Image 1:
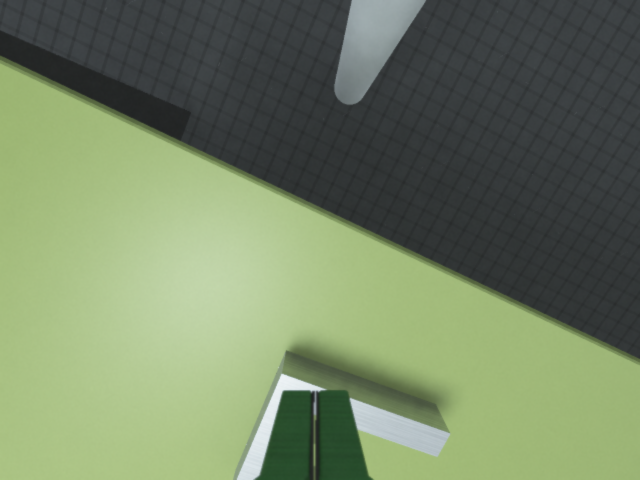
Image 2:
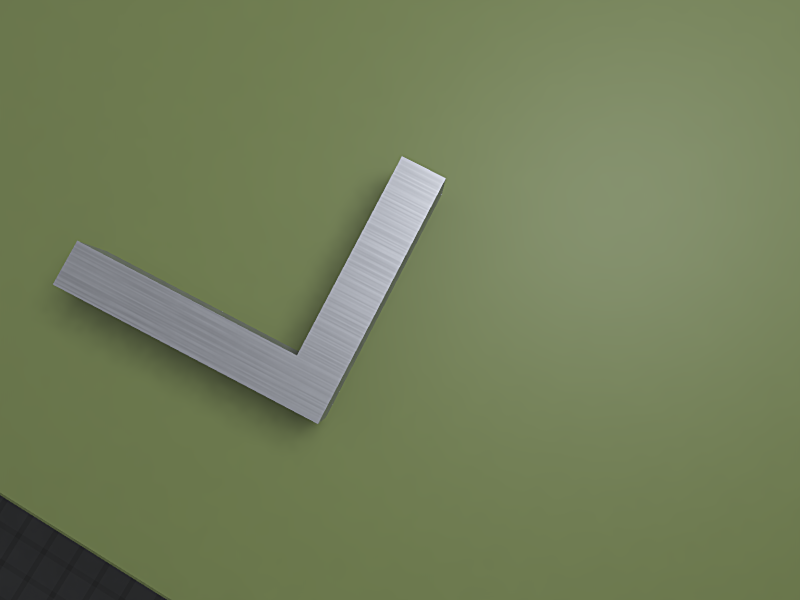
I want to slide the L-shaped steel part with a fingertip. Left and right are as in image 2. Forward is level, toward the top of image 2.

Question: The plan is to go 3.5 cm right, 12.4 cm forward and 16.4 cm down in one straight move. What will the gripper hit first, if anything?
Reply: The L-shaped steel part
